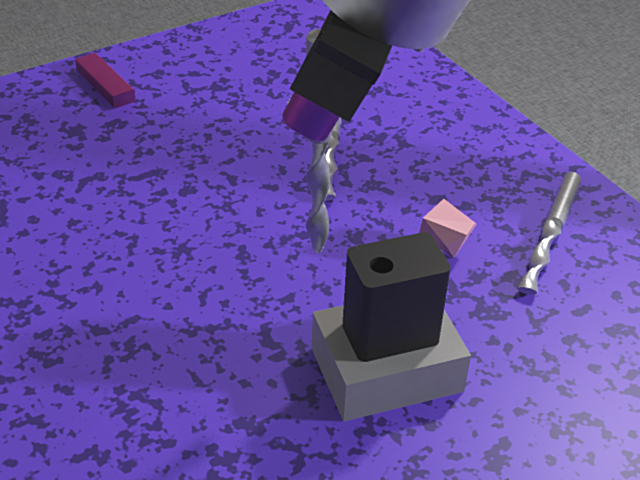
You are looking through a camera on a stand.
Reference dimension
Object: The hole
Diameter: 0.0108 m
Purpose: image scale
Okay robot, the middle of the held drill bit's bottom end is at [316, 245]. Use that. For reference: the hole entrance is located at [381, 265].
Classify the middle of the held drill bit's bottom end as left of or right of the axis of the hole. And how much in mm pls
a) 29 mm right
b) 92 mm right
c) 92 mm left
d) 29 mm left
d
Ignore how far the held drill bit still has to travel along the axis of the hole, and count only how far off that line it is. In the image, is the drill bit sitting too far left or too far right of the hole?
Left
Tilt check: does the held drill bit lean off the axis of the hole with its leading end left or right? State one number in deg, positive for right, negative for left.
1.0
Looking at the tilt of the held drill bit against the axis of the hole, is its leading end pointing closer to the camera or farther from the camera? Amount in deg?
Closer, 0.8 degrees
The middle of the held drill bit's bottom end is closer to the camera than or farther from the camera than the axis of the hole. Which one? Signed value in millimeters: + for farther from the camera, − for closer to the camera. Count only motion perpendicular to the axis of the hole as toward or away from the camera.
7
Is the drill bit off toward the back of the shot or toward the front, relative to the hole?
Toward the back
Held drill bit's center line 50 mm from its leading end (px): [318, 154]
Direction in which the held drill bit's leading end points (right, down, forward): [-0.01, 0.76, 0.65]
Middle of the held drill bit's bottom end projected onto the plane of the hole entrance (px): [316, 249]
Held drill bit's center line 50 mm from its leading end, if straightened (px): [320, 155]
